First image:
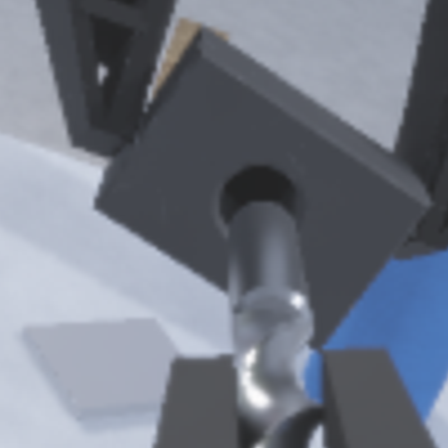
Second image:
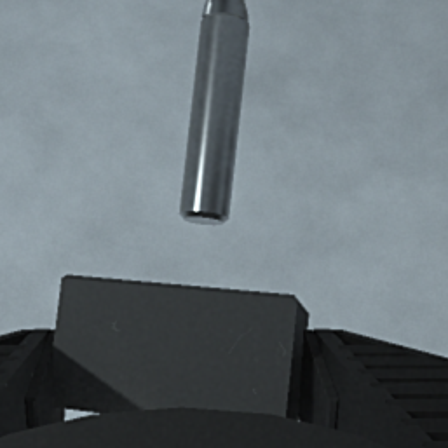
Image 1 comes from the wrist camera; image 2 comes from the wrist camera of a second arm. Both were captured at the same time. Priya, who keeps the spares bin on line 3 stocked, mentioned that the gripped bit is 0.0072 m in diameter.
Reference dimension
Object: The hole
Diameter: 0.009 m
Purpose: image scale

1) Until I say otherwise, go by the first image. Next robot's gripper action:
It's lined up and straight, so guide it straight in.
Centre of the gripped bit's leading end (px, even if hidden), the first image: [261, 232]
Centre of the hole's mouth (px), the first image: [259, 206]
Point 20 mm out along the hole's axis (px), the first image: [264, 259]
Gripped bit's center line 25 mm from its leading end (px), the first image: [269, 310]
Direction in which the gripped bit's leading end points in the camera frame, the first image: [0.03, -0.35, 0.94]
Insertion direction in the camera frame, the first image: [0.03, -0.35, 0.94]
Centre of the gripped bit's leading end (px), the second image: [203, 221]
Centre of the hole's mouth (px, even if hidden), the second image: [195, 293]
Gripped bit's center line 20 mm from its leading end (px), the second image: [218, 84]
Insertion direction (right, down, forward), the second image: [-0.11, 0.99, -0.07]
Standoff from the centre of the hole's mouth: 10 mm
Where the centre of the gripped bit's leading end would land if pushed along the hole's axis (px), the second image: [195, 293]
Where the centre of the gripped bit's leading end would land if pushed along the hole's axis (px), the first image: [259, 206]
